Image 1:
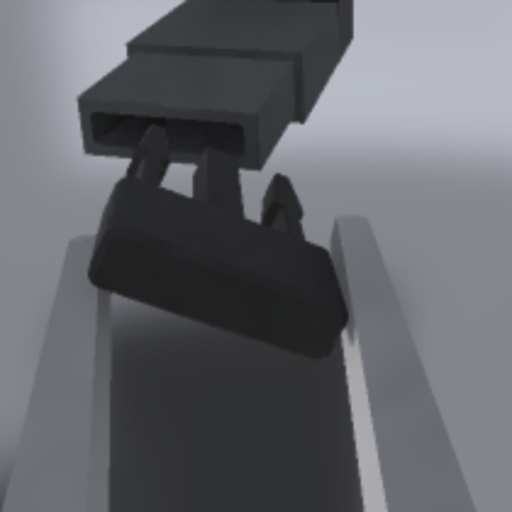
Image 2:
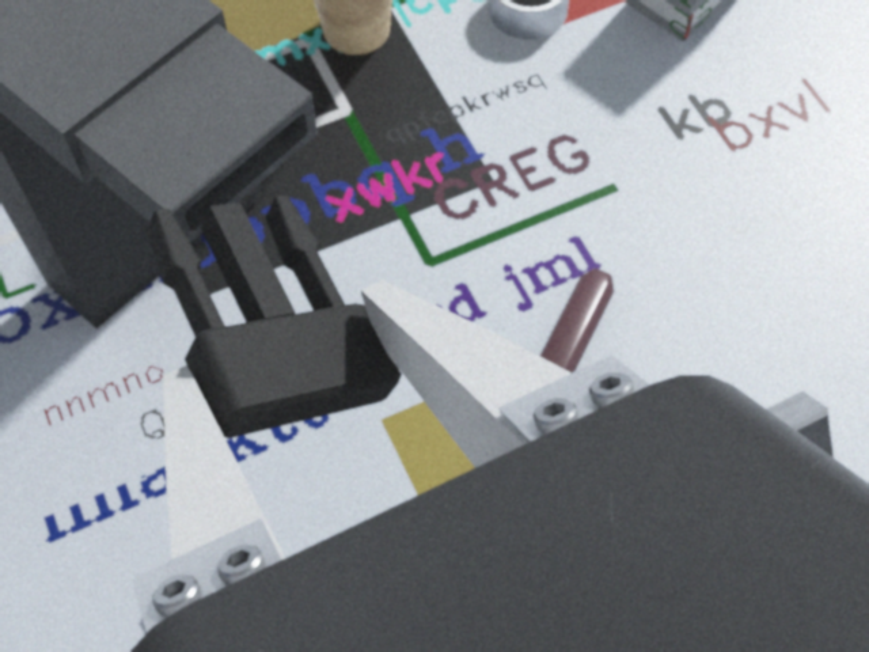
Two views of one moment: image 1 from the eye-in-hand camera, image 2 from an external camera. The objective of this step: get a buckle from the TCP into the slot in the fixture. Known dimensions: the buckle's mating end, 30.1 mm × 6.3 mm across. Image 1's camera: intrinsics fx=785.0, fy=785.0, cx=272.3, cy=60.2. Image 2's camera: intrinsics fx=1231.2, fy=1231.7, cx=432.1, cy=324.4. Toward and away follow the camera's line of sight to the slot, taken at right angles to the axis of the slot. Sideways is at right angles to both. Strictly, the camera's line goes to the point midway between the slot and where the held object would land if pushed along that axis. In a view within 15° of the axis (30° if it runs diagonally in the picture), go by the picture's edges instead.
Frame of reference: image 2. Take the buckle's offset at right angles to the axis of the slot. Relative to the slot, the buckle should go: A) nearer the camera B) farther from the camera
B
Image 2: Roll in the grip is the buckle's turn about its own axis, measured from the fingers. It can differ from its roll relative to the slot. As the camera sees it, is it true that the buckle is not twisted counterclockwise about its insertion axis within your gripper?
Yes
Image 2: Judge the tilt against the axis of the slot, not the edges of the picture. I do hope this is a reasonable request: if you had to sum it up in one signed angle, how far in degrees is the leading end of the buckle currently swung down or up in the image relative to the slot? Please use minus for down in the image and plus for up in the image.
+21°
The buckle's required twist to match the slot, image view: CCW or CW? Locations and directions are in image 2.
CCW
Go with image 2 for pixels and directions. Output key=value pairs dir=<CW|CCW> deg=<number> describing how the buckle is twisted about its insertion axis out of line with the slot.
dir=CW deg=27
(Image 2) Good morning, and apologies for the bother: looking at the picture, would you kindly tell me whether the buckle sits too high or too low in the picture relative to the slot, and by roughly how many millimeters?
Too low, by 9 mm
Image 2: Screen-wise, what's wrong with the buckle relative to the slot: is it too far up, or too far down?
It's too far down on the screen.
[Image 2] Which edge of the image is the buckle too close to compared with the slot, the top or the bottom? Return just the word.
bottom
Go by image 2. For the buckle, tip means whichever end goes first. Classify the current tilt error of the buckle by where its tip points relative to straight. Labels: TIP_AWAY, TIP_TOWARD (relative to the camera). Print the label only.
TIP_AWAY
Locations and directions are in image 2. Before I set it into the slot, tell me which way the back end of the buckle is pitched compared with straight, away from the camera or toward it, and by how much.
Toward the camera by 4°
